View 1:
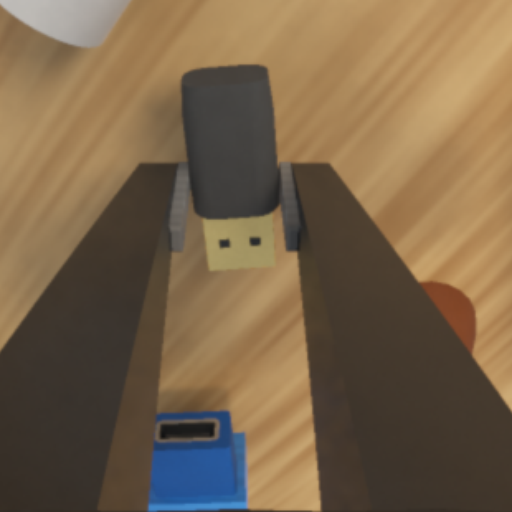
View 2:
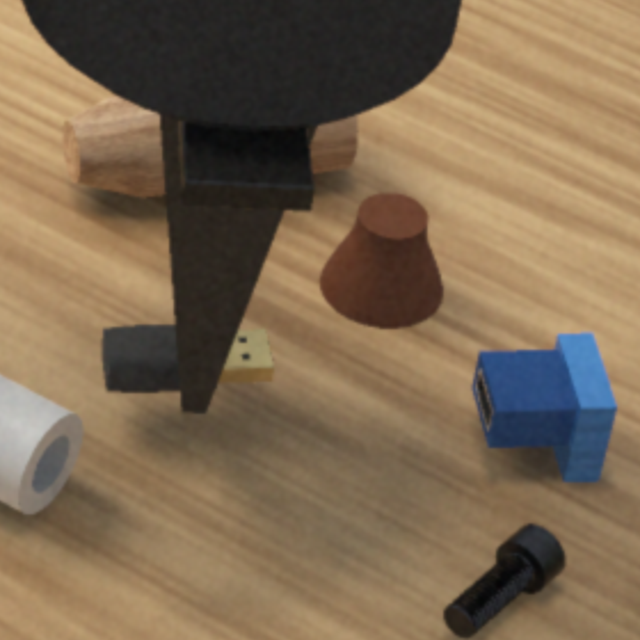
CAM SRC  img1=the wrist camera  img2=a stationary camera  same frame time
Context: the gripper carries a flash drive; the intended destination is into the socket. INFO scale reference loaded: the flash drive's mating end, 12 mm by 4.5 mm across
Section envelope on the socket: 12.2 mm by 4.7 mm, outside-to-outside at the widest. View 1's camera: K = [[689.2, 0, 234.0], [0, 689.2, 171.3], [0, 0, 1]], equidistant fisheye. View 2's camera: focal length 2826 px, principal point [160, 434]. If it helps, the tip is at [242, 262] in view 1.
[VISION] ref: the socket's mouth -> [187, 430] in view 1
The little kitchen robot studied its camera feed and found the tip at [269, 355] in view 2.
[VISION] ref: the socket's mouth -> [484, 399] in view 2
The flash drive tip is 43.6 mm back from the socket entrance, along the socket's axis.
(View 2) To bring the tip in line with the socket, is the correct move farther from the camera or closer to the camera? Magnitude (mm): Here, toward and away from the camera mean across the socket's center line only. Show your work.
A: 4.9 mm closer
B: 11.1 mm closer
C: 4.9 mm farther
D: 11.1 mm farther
View 2: tip at [269, 355], socket at [484, 399]
View 1: tip at [242, 262], socket at [187, 430]
Let g be the gap along the axis, d the offset away from view 2's camera, and s the offset downward in view 2
s ≈ -10.7 mm
In view 2 it looks 45.0 mm out along the axis: 0.97 g + 0.24 d = 45.0
In view 1 it looks 15.1 mm across the axis (right is positive): 0.84 d - 0.54 s = 15.1
Solving: g = 43.6 mm, d = 11.1 mm
Final answer: B
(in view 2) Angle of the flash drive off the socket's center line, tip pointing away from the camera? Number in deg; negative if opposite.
0
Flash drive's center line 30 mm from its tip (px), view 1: [227, 105]
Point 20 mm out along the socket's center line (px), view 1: [174, 364]
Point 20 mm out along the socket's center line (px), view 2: [391, 402]
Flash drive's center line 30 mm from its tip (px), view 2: [129, 359]
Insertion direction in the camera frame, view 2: [0.99, -0.03, 0.13]
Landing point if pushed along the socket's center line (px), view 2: [470, 349]
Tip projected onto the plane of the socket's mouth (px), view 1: [257, 427]
